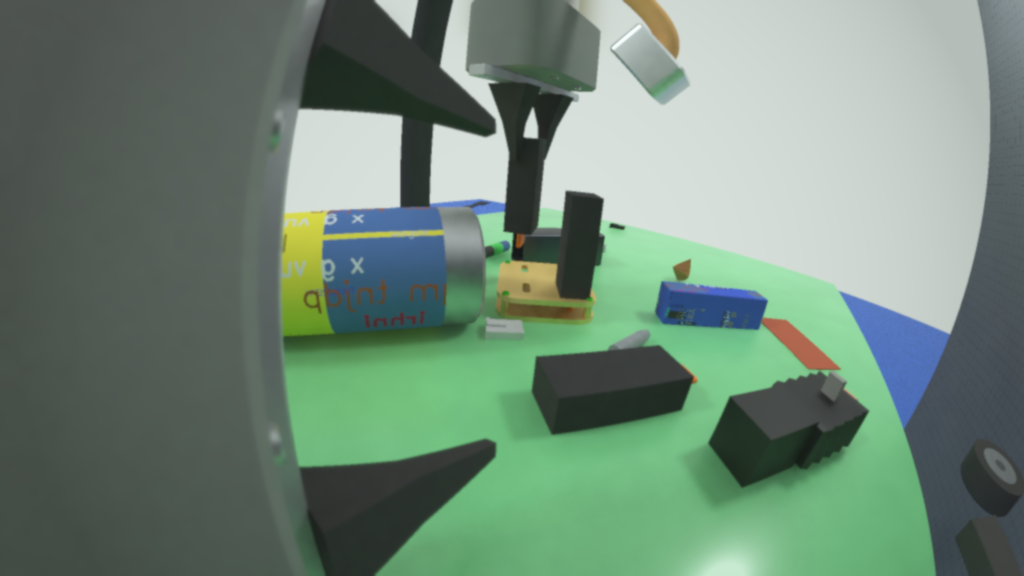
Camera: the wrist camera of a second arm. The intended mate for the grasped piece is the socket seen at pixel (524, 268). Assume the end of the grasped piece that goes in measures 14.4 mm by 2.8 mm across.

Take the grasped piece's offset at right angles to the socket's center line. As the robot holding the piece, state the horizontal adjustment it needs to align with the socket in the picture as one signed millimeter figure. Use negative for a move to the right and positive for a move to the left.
-4.6 mm

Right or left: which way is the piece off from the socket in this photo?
It's off to the left.

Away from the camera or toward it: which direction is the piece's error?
Toward the camera.

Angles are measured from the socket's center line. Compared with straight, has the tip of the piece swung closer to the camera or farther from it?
farther

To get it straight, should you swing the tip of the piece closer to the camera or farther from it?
closer

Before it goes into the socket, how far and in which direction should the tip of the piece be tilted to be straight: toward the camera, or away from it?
4° toward the camera
